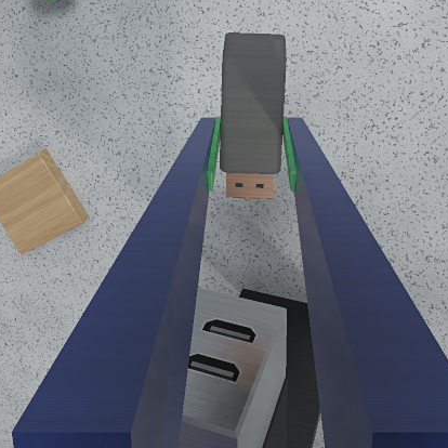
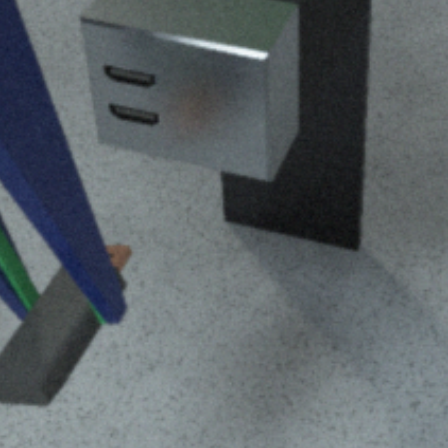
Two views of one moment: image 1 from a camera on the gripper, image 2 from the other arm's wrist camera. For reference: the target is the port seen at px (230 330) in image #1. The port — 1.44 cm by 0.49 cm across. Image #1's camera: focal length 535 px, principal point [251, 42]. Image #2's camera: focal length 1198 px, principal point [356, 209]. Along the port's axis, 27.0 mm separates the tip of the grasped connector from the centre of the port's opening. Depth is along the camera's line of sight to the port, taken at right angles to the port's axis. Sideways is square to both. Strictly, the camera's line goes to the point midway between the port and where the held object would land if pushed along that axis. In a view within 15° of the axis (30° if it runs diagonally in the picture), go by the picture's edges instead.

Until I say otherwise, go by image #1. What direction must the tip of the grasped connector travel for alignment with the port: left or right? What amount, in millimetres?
5.7 mm left

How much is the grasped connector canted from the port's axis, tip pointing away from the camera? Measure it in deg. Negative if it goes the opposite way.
-0.7

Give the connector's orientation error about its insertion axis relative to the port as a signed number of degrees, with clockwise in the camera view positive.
-18.6°

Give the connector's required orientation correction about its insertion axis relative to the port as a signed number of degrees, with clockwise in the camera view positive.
18.6°

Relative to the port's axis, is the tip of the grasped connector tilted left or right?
Left

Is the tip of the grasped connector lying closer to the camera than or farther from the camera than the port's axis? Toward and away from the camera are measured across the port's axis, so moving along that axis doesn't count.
Farther

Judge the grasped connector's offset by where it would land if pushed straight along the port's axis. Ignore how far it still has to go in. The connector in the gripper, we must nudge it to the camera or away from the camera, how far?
To the camera, 23.7 mm.
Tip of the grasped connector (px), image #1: [249, 194]
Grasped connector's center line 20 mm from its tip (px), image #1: [251, 132]
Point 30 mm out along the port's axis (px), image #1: [228, 231]
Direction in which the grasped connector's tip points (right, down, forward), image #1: [-0.04, 0.98, 0.22]
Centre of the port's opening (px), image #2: [134, 115]
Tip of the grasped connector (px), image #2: [110, 250]
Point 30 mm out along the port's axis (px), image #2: [84, 187]
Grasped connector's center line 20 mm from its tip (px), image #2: [74, 305]
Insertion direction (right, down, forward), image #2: [0.28, -0.65, 0.71]
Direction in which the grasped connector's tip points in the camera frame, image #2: [0.31, -0.66, 0.68]
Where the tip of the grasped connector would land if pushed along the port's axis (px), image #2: [152, 185]
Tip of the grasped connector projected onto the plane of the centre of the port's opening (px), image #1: [249, 272]
